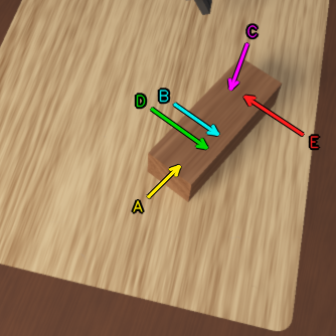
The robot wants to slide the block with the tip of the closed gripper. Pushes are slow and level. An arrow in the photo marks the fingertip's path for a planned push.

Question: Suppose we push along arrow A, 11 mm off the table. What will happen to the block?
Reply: It slides along with almost no turn.
